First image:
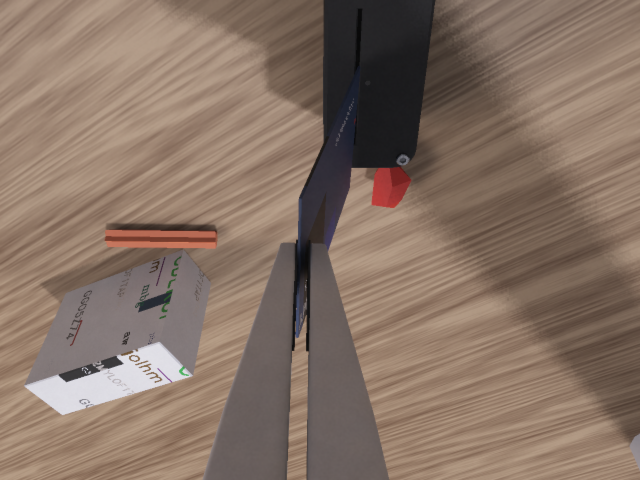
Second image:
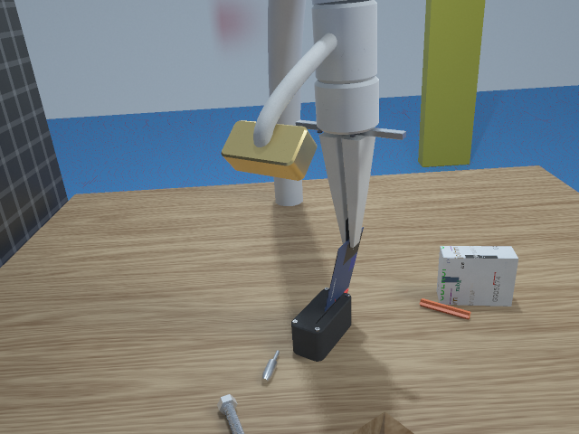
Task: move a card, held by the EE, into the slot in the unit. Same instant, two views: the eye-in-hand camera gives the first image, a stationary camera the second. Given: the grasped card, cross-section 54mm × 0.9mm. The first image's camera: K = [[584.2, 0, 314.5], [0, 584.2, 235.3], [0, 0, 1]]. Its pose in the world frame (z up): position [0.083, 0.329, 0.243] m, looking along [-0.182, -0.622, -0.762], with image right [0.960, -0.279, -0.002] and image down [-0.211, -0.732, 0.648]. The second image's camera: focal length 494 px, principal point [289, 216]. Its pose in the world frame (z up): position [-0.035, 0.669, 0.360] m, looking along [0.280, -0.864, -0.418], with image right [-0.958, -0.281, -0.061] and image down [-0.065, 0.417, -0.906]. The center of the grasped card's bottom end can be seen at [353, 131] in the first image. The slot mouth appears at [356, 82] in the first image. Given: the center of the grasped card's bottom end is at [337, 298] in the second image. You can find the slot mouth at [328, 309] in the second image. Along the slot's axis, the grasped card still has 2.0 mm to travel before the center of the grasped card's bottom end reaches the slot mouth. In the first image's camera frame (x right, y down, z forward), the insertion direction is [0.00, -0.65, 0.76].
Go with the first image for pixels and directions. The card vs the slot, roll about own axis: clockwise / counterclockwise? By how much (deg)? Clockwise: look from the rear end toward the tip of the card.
2° clockwise
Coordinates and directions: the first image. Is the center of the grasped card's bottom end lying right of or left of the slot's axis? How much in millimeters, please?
3.2 mm left
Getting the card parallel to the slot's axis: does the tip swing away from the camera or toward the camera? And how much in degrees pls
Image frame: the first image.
3° toward
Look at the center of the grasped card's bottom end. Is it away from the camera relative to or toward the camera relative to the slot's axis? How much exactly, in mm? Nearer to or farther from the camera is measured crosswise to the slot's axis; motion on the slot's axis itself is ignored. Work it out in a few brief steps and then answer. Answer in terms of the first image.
The first image: tip at [353, 131], slot at [356, 82]
The second image: tip at [337, 298], slot at [328, 309]
Let g be the gap along the axis, d the offset away from the first image's camera, and s the offset to the right in the first image
s ≈ -3.2 mm
In the first image it looks 18.4 mm out along the axis: 0.44 g + 0.9 d + 0.01 s = 18.4
In the second image it looks 11.5 mm out along the axis: 0.81 g + 0.54 d + 0.21 s = 11.5
Solving: g = 2.0 mm, d = 19.5 mm
=> 19.5 mm away
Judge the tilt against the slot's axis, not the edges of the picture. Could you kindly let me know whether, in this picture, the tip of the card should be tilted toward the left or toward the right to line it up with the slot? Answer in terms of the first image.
The tip should be tilted toward the left.
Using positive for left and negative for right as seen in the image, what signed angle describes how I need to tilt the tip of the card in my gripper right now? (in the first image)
13°
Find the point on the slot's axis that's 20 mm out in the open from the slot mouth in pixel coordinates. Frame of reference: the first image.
[359, 108]
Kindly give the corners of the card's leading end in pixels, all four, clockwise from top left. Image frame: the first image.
[358, 69], [360, 69], [350, 184], [348, 184]
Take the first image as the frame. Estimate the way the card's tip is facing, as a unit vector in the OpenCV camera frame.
[0.23, -0.61, 0.76]
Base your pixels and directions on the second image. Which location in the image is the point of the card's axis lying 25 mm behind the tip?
[340, 282]
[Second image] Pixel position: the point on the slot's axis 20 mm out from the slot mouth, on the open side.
[327, 294]
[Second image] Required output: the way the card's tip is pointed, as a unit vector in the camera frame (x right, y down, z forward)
[-0.12, 0.83, 0.54]
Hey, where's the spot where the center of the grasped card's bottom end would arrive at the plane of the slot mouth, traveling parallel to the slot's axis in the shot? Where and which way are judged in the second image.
[337, 300]
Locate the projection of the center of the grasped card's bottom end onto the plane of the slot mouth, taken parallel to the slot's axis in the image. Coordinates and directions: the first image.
[353, 128]
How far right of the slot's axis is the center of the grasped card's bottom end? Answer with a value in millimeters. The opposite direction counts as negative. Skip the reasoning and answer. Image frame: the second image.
9.9
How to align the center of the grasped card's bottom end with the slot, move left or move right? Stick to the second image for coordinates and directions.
Left
